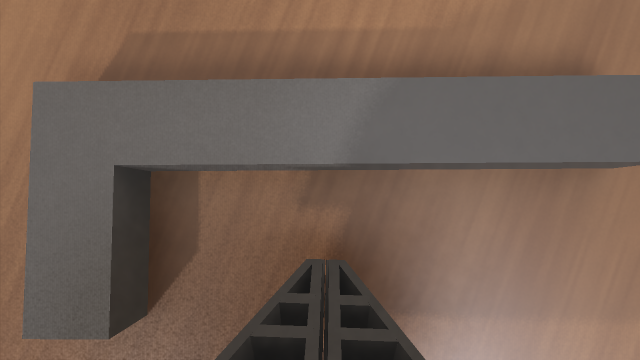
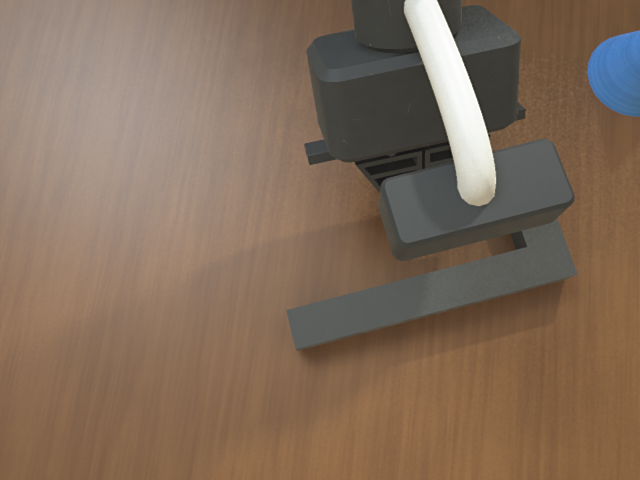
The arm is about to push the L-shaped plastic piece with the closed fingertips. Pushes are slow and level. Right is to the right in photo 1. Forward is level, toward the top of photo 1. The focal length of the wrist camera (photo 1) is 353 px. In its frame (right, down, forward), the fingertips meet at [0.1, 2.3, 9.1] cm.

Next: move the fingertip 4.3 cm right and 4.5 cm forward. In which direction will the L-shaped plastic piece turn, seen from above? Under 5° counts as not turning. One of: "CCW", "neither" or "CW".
CCW

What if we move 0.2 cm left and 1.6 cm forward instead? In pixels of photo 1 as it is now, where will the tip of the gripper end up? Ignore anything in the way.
[316, 209]

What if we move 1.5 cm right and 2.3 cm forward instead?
[384, 180]
